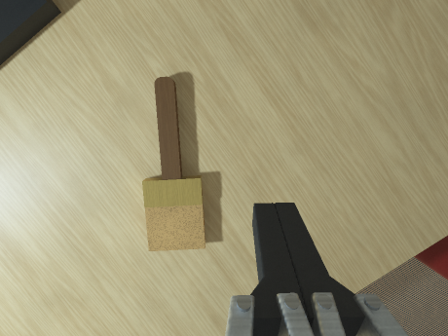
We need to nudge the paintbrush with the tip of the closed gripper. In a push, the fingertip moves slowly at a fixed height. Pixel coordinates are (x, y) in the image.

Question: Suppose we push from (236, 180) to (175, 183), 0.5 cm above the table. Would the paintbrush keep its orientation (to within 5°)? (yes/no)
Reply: yes
